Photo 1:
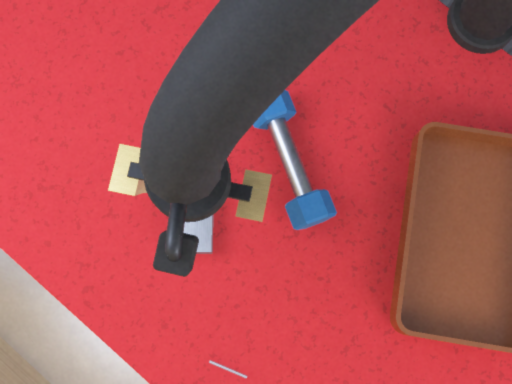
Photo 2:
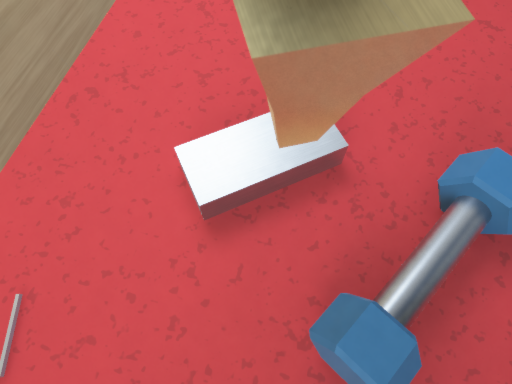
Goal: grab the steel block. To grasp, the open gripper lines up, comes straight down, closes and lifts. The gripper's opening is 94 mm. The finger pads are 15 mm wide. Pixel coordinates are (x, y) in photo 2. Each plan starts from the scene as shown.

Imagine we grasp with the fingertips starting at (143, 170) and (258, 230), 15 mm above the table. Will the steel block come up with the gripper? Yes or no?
No

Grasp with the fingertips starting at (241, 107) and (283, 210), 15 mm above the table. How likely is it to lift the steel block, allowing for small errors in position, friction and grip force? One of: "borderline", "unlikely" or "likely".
likely

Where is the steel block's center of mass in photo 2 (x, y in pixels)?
(261, 156)
